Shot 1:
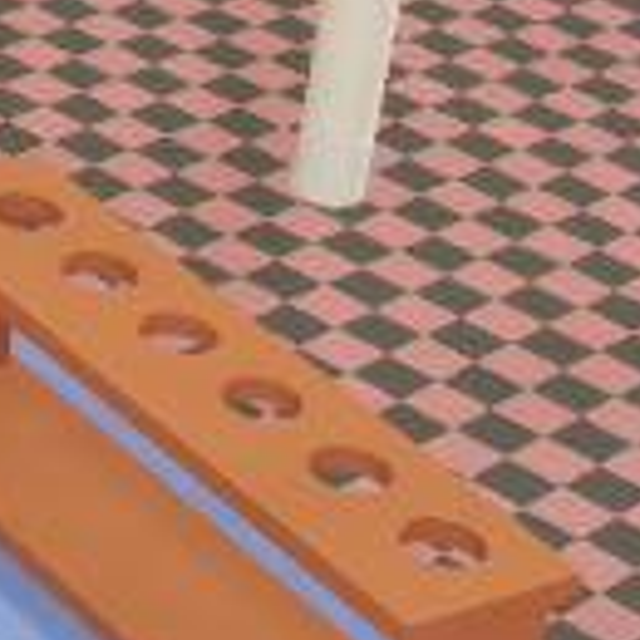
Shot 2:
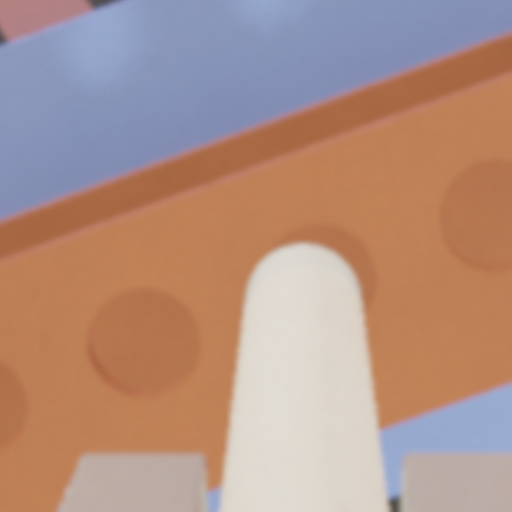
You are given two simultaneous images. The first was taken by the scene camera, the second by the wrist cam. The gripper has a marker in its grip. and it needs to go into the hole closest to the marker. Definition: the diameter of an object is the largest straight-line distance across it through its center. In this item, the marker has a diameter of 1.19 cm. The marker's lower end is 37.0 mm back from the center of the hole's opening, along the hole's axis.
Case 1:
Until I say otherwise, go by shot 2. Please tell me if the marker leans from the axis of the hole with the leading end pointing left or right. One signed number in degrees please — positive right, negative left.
0

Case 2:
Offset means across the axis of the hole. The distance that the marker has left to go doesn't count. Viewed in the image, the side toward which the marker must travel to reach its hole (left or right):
Right

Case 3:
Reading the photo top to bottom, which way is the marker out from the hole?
Toward the top

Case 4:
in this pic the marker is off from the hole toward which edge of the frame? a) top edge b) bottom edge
a
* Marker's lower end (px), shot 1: [325, 193]
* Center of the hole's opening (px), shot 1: [261, 399]
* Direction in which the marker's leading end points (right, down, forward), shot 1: [-0.11, 0.90, 0.41]
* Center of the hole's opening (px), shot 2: [319, 280]
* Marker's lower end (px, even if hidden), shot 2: [303, 298]
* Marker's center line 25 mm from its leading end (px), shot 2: [303, 354]
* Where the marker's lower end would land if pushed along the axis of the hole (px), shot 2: [303, 236]
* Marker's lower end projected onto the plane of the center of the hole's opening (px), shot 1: [289, 392]

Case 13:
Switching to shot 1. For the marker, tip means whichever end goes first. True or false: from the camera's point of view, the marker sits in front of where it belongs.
False

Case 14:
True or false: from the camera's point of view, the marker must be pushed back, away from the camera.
False
